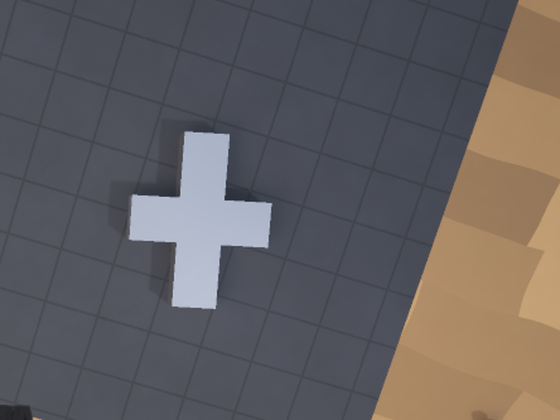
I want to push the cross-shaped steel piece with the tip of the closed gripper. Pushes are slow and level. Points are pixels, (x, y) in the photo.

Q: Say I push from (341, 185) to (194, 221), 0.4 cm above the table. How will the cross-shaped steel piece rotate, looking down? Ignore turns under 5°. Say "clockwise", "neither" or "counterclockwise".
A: neither
